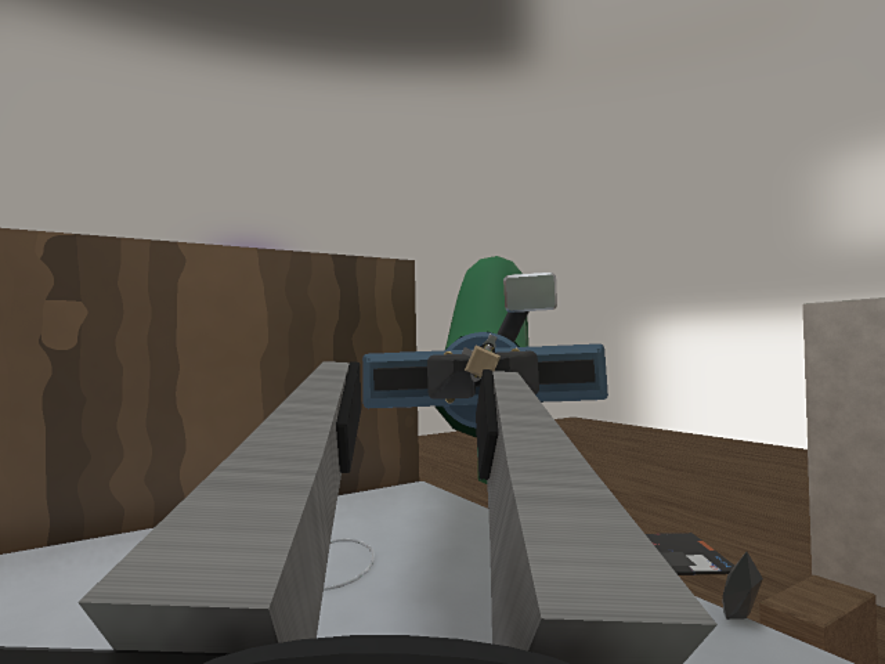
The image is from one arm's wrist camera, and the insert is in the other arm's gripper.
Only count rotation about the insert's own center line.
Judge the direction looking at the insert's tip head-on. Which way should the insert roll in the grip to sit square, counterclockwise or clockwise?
counterclockwise
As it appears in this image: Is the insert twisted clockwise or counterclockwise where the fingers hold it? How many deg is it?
clockwise, 26.3 degrees
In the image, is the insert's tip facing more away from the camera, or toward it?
toward
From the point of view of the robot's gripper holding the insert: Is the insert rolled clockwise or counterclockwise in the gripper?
counterclockwise
